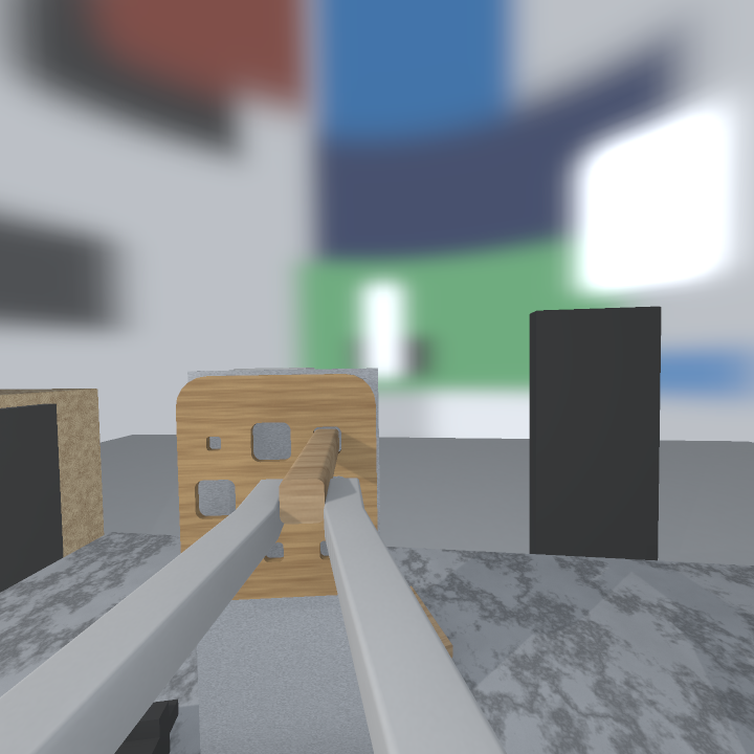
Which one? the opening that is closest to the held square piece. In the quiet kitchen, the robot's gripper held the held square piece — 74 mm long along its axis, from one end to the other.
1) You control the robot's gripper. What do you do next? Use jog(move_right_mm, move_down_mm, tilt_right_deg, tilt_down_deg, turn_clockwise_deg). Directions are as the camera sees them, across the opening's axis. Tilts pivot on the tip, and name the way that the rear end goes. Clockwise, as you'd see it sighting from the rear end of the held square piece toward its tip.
jog(0.3, -0.1, 0, 0, 0)
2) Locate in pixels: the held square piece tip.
(326, 441)
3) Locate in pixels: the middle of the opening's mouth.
(327, 440)
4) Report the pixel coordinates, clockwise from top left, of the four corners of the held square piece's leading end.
(314, 429), (338, 428), (339, 452), (314, 453)
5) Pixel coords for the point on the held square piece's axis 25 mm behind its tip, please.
(321, 454)
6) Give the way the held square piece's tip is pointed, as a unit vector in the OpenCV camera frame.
[-0.05, -0.03, 1.00]
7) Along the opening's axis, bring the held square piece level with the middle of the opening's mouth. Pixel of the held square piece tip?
(326, 440)
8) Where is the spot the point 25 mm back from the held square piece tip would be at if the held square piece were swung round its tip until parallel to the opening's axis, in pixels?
(321, 454)
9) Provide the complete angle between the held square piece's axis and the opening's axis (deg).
0
